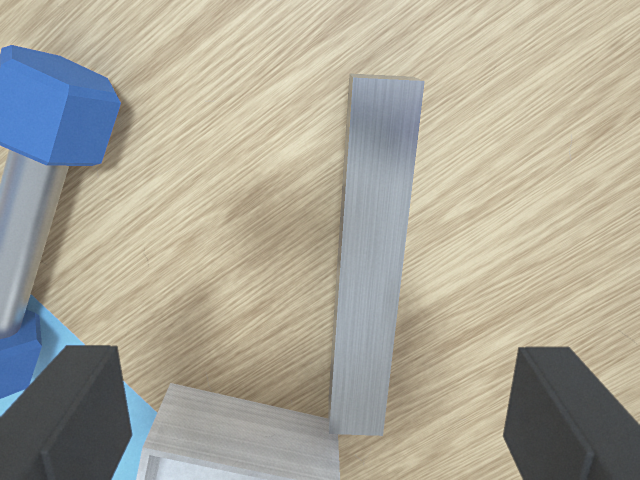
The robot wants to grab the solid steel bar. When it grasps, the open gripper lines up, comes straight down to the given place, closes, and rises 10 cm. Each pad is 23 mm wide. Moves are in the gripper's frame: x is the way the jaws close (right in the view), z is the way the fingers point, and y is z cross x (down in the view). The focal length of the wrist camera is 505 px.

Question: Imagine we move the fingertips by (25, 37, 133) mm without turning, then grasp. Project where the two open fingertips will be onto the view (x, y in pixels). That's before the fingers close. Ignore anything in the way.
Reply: (286, 276) and (455, 276)

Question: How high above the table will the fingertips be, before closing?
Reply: 22 mm

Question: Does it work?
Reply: Yes.

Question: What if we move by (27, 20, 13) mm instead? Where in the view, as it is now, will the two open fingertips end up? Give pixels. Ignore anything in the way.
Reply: (262, 424) and (587, 425)

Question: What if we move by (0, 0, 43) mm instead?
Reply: (178, 296) and (458, 297)
